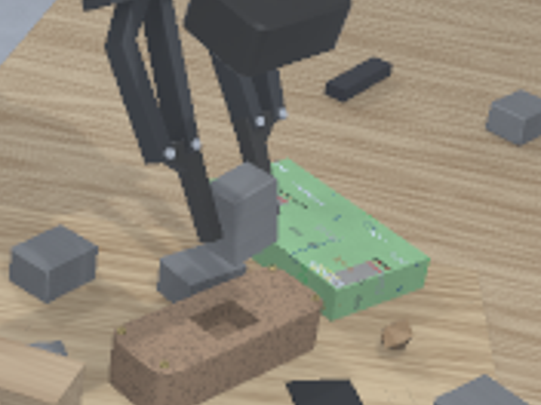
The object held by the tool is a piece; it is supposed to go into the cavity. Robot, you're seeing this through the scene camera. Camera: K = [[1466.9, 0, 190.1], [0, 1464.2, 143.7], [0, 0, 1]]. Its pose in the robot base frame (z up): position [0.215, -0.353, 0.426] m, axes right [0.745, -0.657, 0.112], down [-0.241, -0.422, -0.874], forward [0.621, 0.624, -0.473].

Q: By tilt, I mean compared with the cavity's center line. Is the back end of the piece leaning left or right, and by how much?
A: Left, 7°
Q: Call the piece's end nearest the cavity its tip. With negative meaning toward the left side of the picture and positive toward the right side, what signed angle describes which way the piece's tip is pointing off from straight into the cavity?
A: +7°
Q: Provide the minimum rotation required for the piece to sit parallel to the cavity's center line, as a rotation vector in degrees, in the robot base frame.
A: [1, 10, 0]
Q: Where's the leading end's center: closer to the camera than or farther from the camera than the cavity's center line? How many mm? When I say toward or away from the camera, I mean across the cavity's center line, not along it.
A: Can't tell exactly from this view: somewhere between 3.0 mm farther and 14.0 mm farther. A closer look or another angle would help.
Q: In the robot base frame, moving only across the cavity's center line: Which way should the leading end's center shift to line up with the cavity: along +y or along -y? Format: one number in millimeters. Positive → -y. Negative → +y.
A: 1.3
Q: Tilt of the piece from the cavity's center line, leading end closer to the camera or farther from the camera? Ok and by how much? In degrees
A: 7° farther
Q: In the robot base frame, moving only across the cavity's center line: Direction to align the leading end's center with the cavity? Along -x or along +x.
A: -x
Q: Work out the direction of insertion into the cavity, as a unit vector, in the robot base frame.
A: [0.00, 0.00, -1.00]
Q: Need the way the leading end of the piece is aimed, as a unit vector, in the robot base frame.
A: [0.17, -0.02, -0.98]
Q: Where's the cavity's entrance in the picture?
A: (224, 319)
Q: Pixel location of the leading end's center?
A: (241, 245)
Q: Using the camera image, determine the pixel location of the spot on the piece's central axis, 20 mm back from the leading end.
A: (241, 210)
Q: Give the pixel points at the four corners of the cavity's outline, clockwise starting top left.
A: (187, 317), (231, 299), (261, 320), (217, 340)
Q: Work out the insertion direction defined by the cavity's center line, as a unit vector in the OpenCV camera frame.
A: [-0.11, 0.87, 0.47]
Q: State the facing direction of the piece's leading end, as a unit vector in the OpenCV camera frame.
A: [0.03, 0.83, 0.56]
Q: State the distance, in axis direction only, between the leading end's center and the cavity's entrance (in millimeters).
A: 37.7
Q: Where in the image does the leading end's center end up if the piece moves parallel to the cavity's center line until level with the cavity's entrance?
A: (231, 314)
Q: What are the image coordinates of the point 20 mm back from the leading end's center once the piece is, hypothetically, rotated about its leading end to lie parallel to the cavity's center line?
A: (247, 208)
